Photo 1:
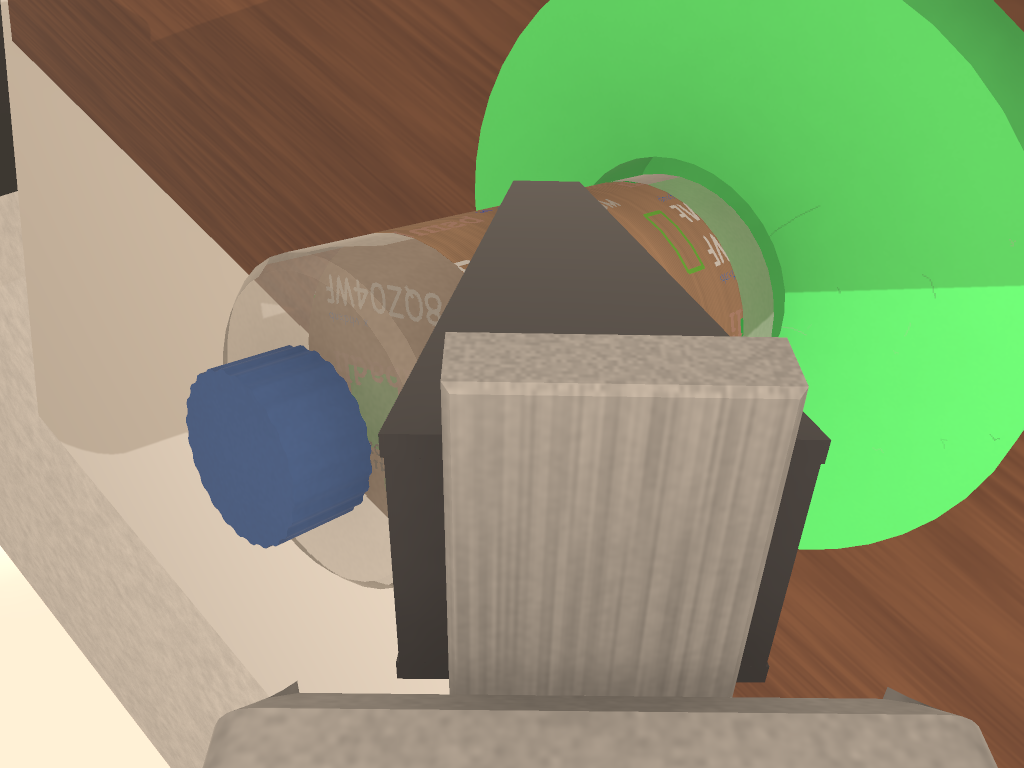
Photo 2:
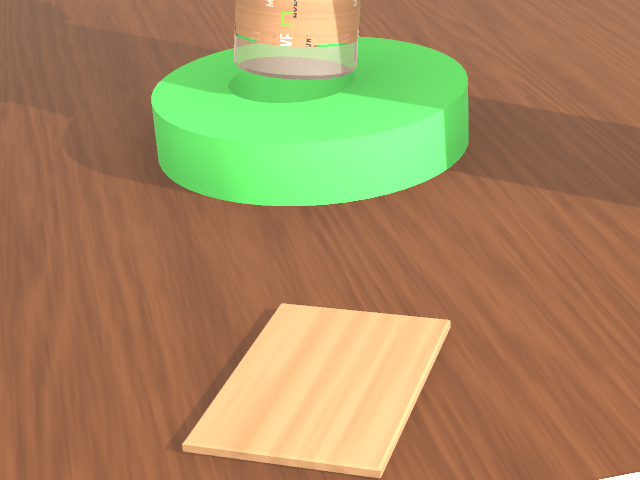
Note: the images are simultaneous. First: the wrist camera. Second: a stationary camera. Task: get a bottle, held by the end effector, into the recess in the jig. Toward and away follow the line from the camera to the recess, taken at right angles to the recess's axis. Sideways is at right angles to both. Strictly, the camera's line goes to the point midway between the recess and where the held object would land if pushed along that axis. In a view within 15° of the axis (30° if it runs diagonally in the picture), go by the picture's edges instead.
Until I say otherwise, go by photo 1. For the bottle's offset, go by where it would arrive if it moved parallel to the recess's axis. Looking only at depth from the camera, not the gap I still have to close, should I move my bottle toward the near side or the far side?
Toward the far side.
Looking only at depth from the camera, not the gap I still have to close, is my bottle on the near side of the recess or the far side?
It's on the near side.
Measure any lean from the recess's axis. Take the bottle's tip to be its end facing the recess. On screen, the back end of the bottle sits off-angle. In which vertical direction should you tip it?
Down
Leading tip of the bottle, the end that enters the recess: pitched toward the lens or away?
Away
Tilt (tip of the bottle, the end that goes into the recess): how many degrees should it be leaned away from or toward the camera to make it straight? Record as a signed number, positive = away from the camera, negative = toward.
-5.3°
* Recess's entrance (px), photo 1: (670, 279)
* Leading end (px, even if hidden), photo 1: (666, 296)
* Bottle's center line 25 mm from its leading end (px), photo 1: (588, 326)
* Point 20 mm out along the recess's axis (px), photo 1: (612, 317)
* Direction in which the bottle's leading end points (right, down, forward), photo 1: [0.67, -0.28, 0.69]
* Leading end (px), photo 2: (295, 67)
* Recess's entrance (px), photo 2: (291, 81)
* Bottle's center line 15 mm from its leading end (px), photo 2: (296, 29)
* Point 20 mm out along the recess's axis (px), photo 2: (288, 32)
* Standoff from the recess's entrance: 6.3 mm
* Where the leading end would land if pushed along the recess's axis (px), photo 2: (296, 83)
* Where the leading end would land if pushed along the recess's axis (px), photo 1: (684, 284)
